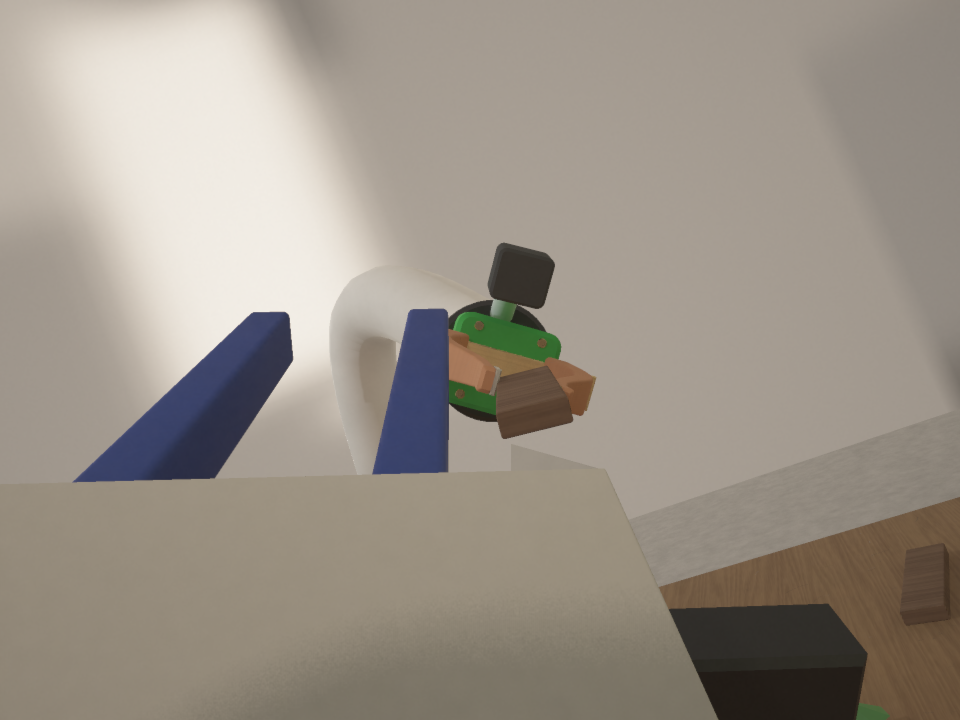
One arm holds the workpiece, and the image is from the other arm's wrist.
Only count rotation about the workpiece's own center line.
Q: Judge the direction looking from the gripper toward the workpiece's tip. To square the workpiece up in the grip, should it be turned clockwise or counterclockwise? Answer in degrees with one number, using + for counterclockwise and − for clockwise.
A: 30
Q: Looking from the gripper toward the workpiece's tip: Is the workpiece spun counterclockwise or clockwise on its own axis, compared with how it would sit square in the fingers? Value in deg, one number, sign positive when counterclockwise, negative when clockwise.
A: -30
